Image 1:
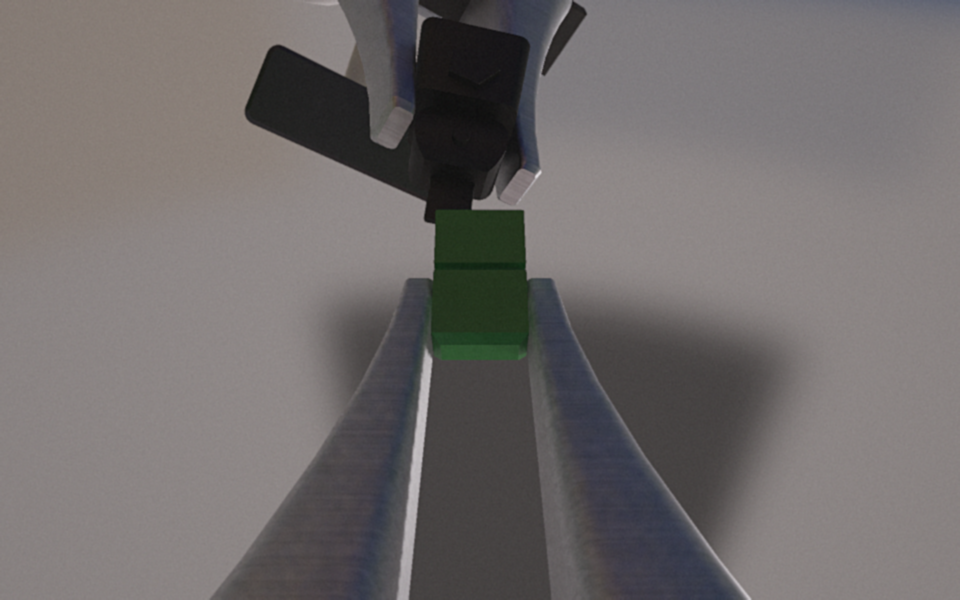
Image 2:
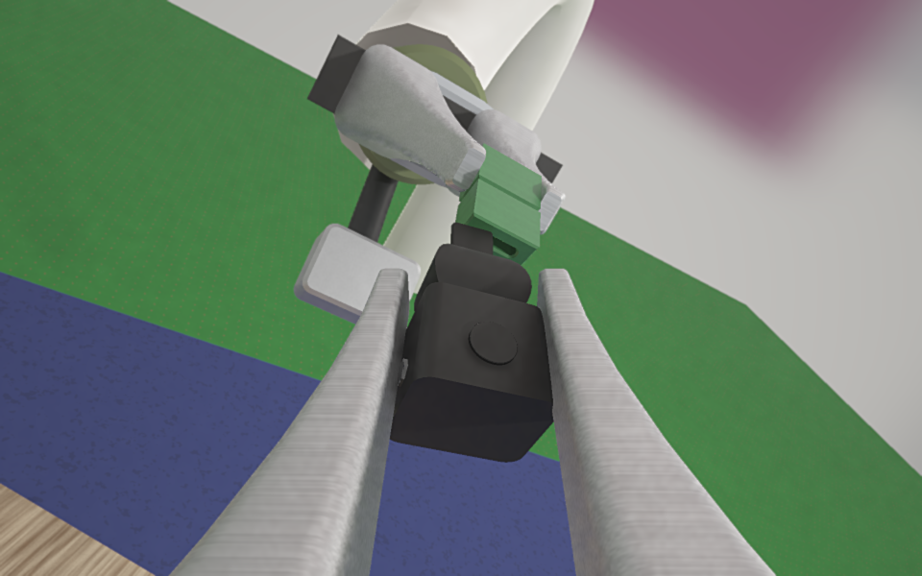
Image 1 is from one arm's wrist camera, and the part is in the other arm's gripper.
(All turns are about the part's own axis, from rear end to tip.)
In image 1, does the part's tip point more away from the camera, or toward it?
toward

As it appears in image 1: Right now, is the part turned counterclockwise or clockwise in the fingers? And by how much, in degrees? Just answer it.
counterclockwise, 20°

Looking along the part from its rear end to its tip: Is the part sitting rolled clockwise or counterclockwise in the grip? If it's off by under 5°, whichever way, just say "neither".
clockwise

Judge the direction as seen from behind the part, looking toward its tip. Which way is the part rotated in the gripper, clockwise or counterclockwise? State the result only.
clockwise

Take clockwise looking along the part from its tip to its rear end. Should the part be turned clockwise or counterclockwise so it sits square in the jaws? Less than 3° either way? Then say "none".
clockwise
